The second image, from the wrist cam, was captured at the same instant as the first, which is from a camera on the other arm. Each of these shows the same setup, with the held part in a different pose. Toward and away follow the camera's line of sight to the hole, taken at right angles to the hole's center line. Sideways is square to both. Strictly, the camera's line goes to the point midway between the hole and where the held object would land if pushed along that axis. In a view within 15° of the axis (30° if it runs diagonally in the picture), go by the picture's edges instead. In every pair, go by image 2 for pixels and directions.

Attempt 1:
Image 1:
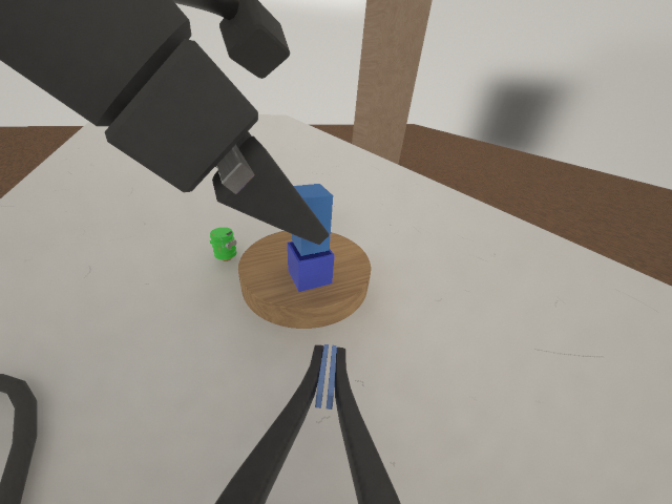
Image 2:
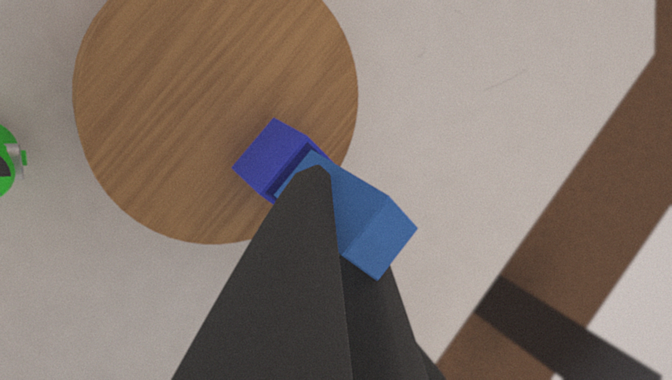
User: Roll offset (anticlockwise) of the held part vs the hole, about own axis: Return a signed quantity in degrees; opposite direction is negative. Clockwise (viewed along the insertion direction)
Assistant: 0

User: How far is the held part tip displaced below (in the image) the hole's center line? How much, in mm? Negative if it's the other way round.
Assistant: 0

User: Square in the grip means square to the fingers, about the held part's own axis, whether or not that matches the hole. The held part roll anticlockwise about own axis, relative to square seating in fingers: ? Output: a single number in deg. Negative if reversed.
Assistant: 0
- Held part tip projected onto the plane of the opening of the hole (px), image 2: (305, 184)

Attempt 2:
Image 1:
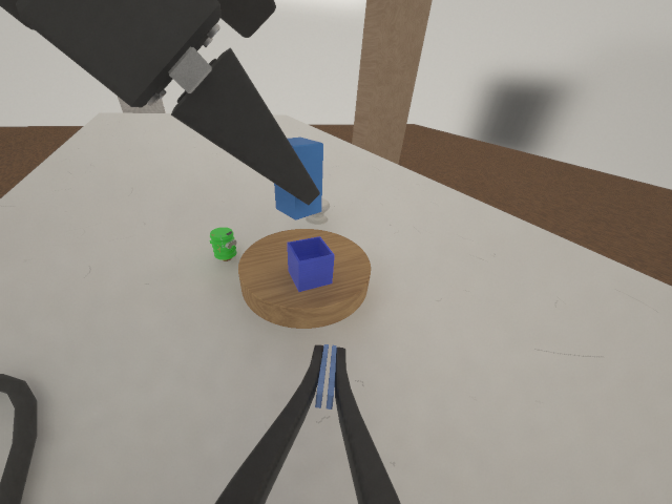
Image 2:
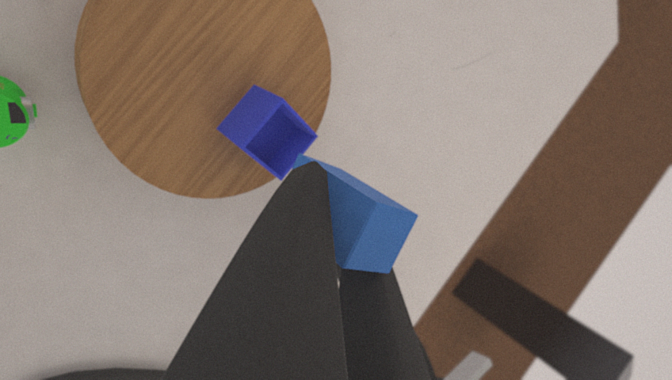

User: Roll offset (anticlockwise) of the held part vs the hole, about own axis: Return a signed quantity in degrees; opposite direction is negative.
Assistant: 19

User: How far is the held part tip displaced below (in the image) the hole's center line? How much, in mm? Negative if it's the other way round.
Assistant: 8

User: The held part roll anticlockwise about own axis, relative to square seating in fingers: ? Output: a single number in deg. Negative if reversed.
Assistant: 19
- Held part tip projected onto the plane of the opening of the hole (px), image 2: (269, 157)

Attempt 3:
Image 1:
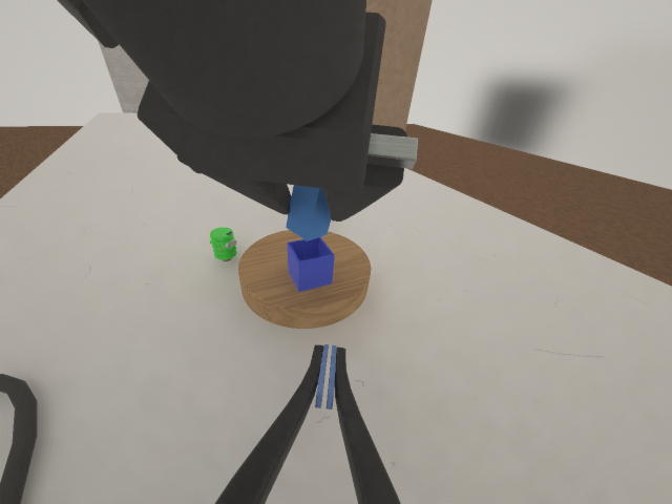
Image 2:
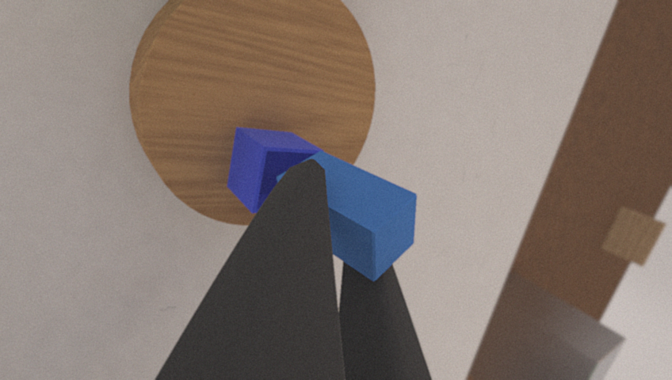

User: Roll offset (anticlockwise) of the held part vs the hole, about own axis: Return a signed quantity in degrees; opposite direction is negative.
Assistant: 26

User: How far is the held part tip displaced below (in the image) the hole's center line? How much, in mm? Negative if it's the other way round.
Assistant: -1

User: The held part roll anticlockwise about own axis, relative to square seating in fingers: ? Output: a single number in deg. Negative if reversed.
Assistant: -30
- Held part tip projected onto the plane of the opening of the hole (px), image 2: (286, 174)
